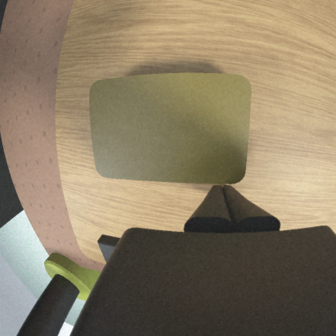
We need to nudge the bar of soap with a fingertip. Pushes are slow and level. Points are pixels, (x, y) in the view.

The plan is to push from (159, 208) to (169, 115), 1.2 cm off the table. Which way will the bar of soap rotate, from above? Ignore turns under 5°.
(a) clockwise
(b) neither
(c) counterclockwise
b
